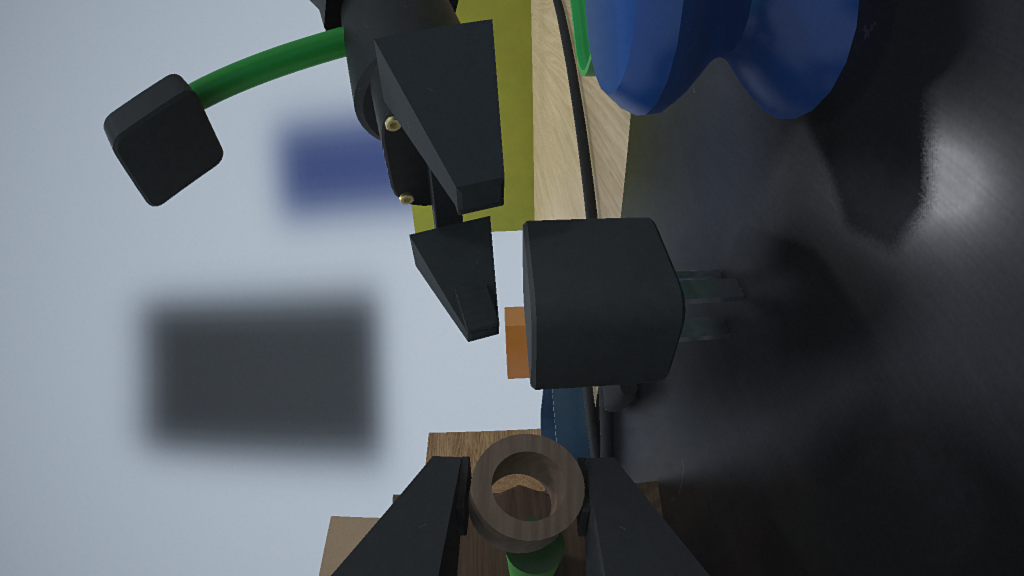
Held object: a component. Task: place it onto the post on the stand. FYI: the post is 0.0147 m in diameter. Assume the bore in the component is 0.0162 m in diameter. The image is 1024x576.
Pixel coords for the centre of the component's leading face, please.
(518, 504)

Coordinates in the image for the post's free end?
(535, 545)

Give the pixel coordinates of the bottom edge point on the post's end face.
(535, 574)

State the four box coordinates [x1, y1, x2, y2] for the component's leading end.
[468, 458, 568, 553]

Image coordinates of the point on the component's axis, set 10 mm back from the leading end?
(524, 493)

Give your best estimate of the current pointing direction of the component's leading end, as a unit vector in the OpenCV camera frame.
[-0.12, 0.62, 0.77]

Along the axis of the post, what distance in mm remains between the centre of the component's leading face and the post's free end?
Hard to tell when looking along the axis: about 0 to 10 mm. A side view would settle it.

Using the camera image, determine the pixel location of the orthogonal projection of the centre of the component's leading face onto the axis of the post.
(535, 542)

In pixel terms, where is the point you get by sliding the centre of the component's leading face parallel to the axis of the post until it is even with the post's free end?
(518, 508)

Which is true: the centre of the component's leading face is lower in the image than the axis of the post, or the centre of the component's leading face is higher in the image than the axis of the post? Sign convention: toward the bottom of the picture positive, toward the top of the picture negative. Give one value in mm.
-9.8

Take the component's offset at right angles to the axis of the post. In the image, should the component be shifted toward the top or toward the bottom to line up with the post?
Toward the bottom

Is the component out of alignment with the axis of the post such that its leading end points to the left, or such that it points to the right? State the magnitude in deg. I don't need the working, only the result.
8° left
